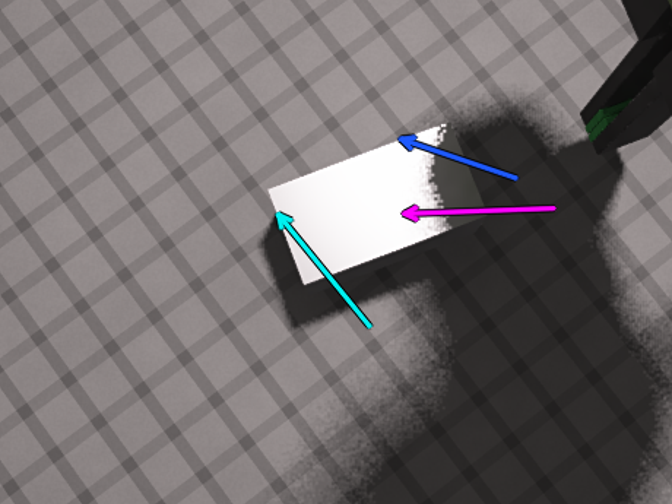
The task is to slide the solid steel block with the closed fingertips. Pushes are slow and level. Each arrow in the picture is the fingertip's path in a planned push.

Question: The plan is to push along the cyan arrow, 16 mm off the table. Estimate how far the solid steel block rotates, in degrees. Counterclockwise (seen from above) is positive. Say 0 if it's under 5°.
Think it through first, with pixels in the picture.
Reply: The push goes from (369, 326) to (278, 214).
In the picture, it goes mostly up.
The center of mass is at (377, 212).
The push's line passes left of the center of mass.
Pushing up, left of the center of mass, turns it clockwise.
Answer: -46
